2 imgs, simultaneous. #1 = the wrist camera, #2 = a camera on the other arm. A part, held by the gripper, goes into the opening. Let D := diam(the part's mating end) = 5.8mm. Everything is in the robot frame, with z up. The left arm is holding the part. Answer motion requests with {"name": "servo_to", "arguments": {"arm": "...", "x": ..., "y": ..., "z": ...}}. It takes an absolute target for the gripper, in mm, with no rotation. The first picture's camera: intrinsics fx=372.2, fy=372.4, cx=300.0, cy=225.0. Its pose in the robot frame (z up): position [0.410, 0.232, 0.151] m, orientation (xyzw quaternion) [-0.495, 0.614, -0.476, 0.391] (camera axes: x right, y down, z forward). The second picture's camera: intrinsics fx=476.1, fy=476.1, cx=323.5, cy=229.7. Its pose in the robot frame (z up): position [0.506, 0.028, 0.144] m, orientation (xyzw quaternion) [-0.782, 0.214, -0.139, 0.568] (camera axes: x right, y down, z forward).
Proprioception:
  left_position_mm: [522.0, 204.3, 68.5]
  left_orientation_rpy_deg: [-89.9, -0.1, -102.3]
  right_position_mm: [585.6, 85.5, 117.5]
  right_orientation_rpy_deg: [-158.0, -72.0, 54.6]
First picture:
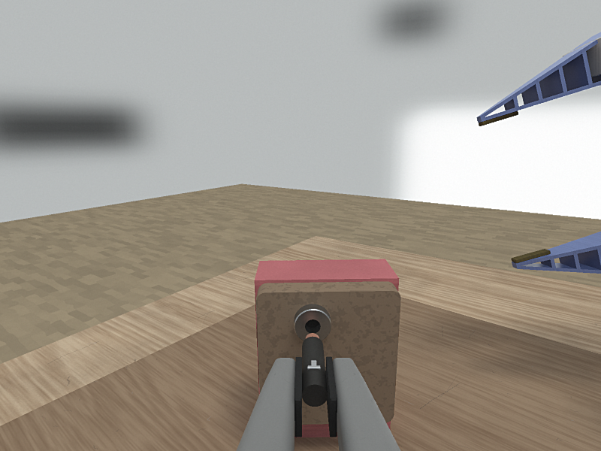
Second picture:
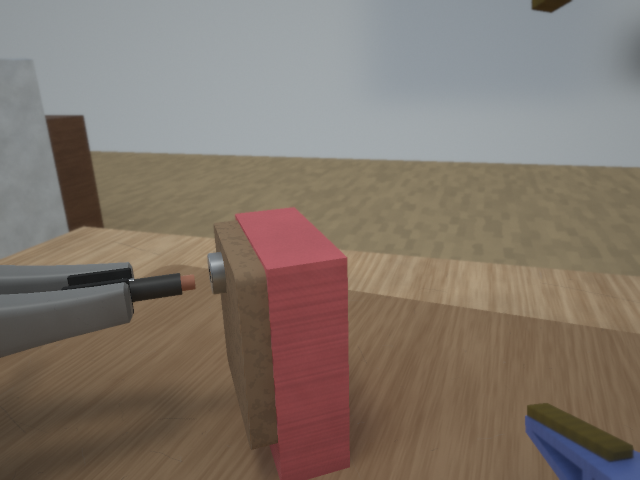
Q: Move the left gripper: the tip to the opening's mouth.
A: {"name": "servo_to", "arguments": {"arm": "left", "x": 527.7, "y": 202.7, "z": 70.9}}
